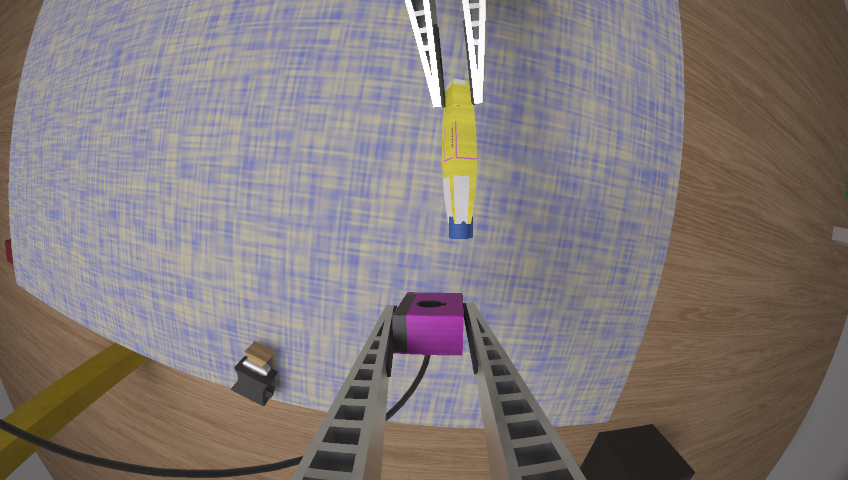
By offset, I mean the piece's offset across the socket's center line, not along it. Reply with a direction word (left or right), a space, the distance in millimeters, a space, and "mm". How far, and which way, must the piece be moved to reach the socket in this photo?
left 12.4 mm

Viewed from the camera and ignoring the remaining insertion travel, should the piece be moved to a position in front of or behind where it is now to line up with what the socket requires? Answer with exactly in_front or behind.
in_front
